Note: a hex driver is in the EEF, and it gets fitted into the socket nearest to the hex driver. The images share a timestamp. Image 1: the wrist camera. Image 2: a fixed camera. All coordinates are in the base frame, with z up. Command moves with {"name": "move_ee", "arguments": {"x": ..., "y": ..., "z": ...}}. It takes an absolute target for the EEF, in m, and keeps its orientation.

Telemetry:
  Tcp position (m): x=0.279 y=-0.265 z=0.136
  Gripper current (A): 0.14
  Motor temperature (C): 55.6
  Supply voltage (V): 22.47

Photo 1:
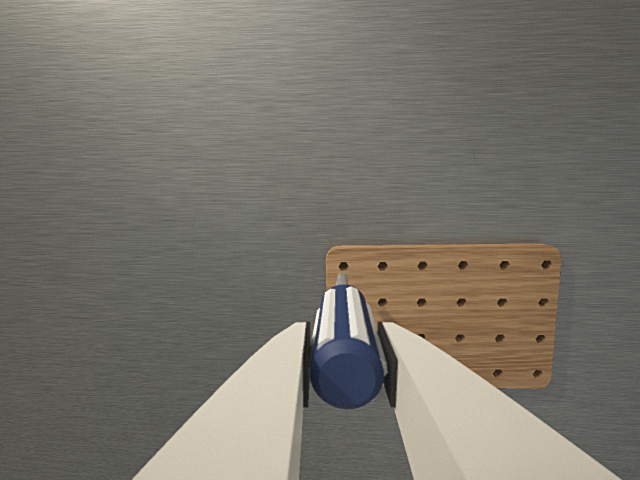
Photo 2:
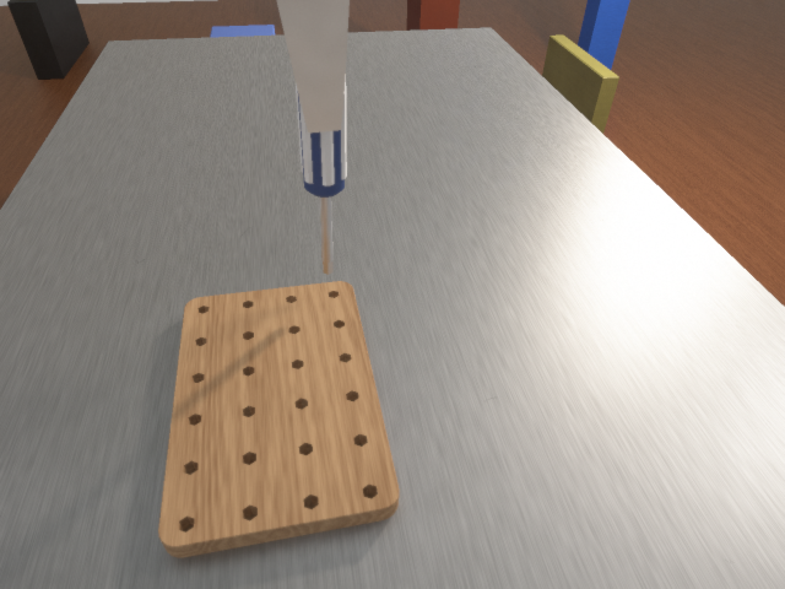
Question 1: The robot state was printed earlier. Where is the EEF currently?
x=0.279 y=-0.265 z=0.136
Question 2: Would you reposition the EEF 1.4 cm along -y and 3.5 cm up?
{"name": "move_ee", "arguments": {"x": 0.279, "y": -0.279, "z": 0.171}}
